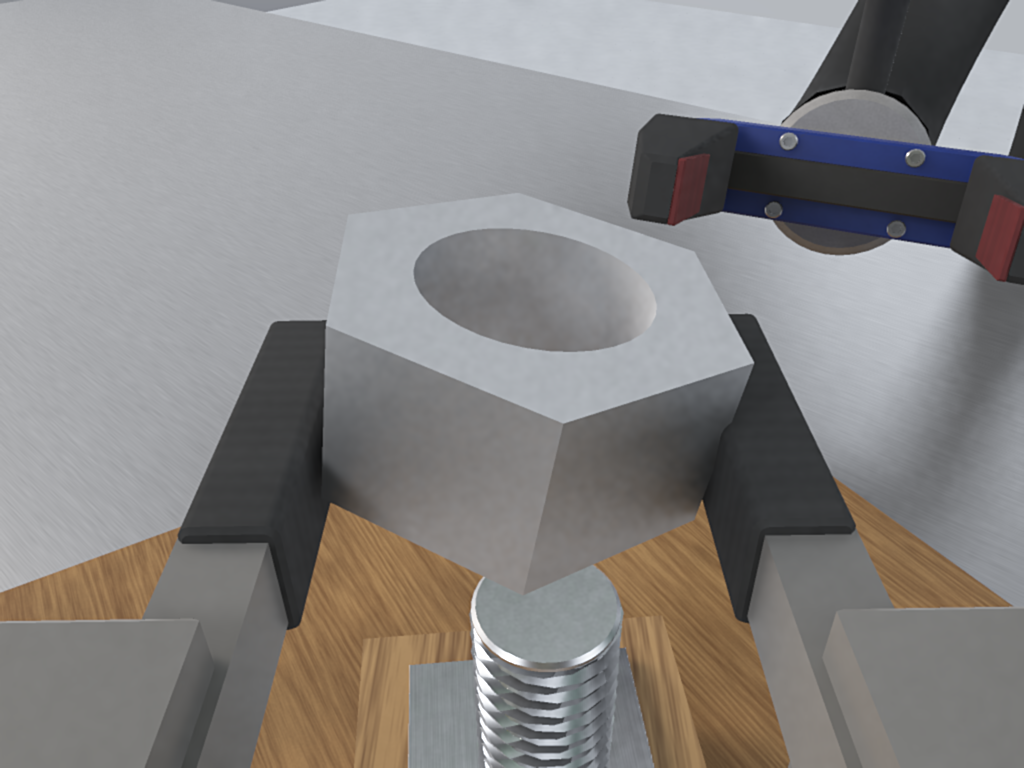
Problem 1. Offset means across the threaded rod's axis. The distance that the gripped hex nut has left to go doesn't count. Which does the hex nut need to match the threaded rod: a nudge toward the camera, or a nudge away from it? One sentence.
It needs a nudge away from the camera.
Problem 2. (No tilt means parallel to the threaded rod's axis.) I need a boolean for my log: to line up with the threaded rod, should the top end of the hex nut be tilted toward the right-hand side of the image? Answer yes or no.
no
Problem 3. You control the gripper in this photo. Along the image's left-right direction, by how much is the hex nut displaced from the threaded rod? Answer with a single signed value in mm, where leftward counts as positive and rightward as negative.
+5.1 mm
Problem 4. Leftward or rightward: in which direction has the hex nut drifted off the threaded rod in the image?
Leftward
